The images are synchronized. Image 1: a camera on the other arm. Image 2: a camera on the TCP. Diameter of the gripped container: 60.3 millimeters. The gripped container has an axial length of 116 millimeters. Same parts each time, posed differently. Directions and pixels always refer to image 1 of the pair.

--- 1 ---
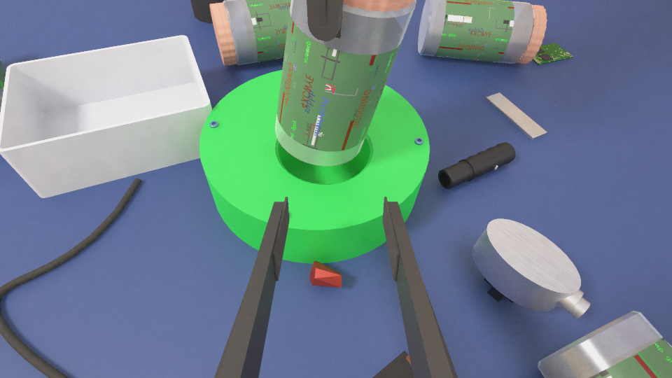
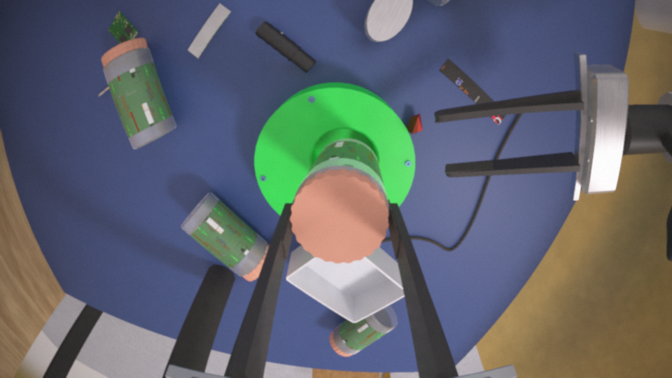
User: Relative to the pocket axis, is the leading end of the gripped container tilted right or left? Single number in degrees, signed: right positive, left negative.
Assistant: -10
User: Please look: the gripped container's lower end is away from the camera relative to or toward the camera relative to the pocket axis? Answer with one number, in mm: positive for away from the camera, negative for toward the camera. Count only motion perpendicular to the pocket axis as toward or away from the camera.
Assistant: -1.4

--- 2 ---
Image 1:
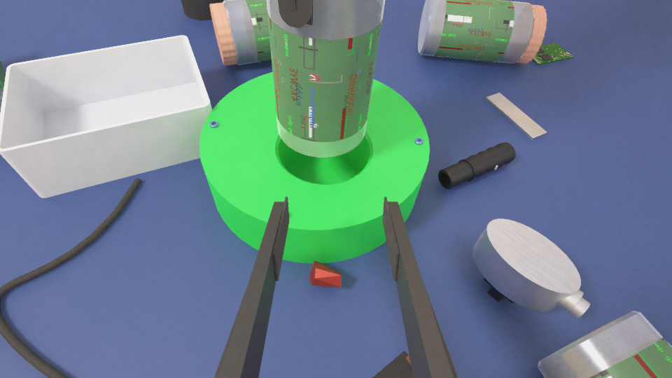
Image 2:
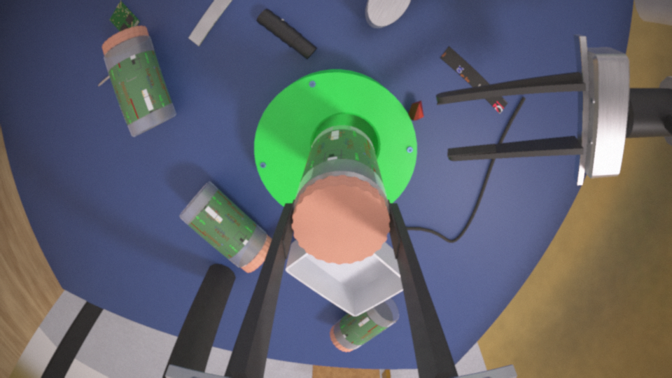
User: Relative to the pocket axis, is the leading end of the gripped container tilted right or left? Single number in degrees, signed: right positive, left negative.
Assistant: 0
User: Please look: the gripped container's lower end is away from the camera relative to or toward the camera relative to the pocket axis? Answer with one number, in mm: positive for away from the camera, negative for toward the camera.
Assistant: 4.0

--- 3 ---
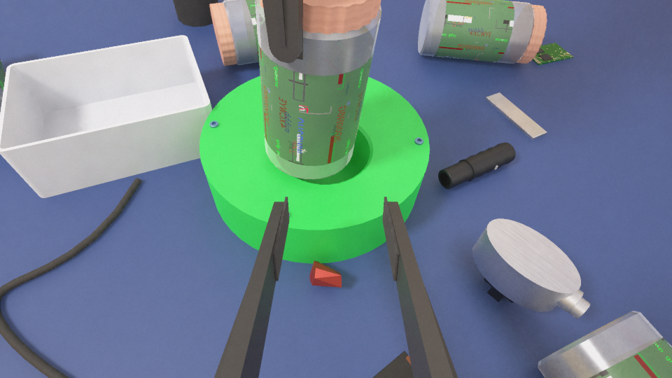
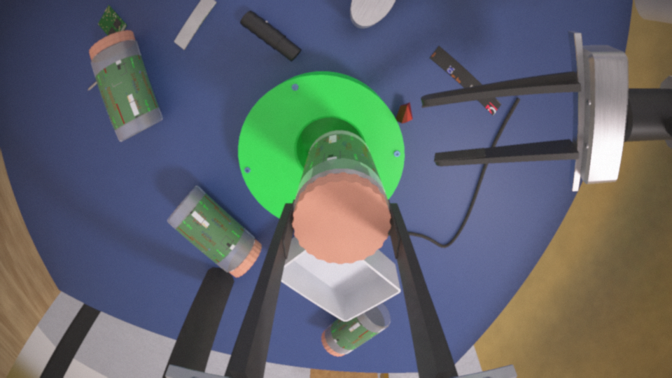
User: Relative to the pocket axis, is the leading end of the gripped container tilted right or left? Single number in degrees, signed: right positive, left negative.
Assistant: -3
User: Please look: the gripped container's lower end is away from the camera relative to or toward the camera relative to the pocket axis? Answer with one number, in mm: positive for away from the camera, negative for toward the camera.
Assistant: -5.6

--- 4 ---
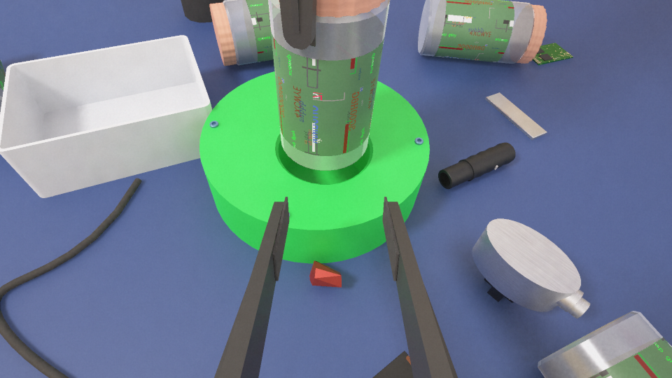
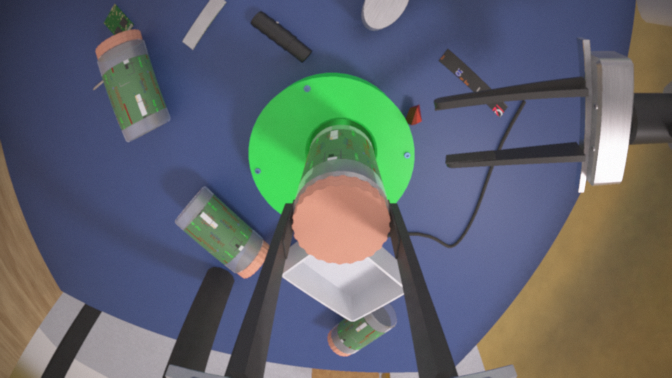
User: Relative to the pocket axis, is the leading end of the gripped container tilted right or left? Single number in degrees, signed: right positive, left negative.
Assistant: 0
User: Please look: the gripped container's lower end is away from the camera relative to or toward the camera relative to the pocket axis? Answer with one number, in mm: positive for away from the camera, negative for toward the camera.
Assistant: 0.0
